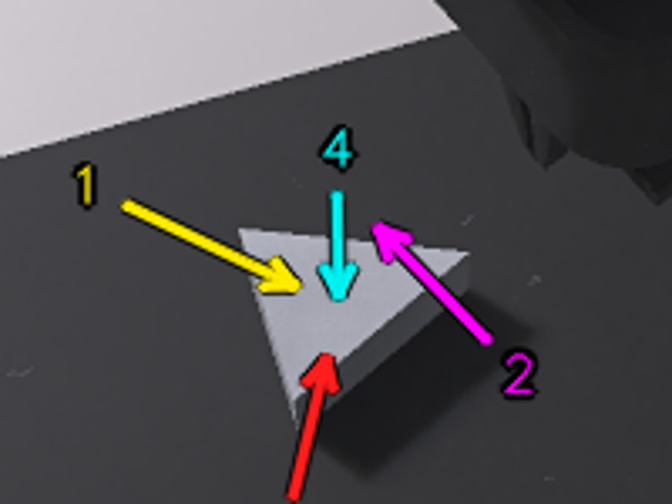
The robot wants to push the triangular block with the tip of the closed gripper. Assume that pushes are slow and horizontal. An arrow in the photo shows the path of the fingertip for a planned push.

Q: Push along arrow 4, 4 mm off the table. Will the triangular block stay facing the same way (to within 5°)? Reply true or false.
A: true

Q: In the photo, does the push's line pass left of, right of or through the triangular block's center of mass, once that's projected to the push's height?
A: Through it

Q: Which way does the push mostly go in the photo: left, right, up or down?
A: down
